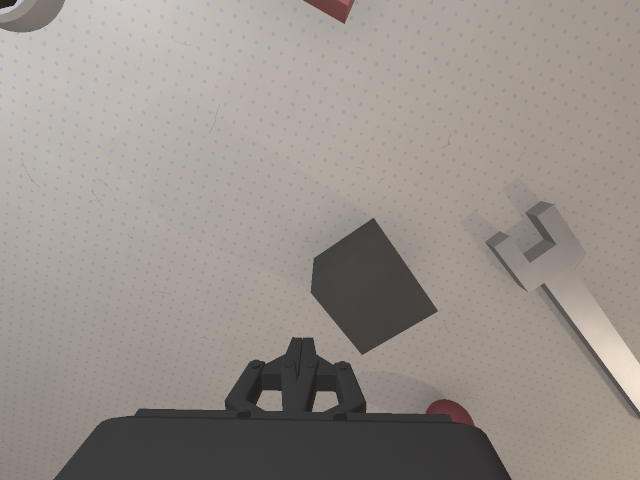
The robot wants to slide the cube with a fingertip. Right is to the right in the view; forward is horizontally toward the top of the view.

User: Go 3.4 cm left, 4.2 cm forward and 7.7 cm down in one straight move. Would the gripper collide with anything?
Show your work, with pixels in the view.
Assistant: Path of the gripper's tip: (302, 344) to (263, 231)
Height above the table: 11.0 cm to 3.3 cm
Nothing is in the way.
Answer: No
